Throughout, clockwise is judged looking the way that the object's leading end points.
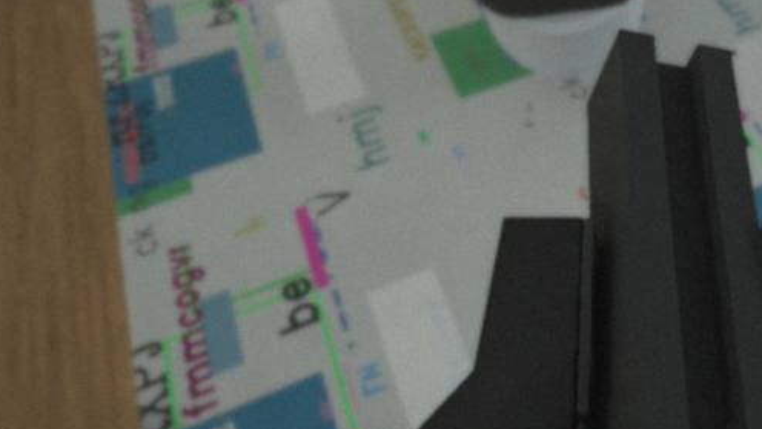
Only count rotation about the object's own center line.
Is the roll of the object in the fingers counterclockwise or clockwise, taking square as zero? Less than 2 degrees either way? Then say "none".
Clockwise
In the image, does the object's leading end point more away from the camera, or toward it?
Away
